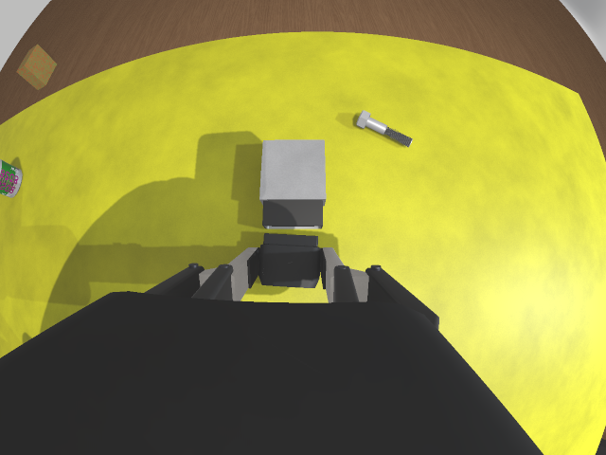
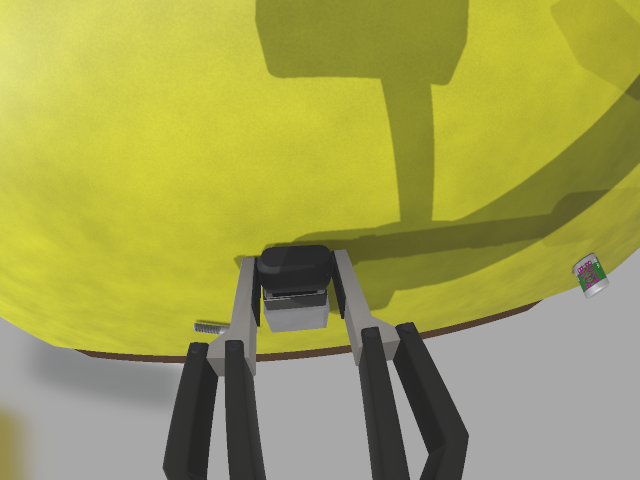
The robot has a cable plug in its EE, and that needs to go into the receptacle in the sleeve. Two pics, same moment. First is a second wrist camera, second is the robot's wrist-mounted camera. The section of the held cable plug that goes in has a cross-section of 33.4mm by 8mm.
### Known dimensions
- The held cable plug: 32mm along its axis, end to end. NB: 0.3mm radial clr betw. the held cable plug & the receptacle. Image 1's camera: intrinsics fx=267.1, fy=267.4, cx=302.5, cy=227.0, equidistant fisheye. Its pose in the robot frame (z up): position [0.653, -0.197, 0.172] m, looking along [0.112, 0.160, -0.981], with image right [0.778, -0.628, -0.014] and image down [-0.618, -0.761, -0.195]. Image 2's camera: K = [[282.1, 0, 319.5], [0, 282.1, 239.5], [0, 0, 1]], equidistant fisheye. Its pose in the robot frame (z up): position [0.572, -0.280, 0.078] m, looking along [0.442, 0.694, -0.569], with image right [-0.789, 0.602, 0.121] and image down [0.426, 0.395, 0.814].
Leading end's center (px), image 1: (291, 235)
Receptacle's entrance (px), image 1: (292, 227)
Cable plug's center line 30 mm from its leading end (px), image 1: (288, 284)
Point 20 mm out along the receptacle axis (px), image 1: (292, 259)
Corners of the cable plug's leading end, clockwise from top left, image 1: (263, 233), (318, 235), (317, 237), (265, 235)
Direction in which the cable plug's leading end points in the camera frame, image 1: [0.05, -0.98, 0.19]
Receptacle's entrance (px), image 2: (294, 288)
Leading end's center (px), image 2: (295, 285)
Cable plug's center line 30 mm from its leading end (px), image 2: (296, 257)
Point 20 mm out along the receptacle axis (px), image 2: (292, 272)
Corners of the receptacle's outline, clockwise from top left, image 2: (265, 284), (322, 279), (324, 292), (265, 297)
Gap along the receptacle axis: 0.53 cm
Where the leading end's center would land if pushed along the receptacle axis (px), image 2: (296, 289)
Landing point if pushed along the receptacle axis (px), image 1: (291, 227)

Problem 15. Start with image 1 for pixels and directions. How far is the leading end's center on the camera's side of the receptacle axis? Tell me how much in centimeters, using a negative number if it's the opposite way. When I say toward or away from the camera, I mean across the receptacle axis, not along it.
+0.05

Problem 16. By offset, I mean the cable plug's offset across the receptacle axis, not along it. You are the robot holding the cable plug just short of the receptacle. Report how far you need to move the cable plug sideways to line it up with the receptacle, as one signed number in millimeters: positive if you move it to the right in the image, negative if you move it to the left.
+1.0 mm

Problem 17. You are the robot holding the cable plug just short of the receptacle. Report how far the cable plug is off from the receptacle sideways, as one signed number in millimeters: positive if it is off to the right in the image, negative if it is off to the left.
-1.0 mm

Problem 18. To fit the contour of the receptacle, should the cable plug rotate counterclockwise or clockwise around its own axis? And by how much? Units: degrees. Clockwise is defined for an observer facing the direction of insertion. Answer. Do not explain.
0 degrees

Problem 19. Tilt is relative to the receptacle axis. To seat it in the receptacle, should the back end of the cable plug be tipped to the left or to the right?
right

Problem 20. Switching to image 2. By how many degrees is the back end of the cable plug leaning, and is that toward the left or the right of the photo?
3°, toward the right.

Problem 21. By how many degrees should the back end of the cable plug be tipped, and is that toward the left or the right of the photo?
3°, toward the left.
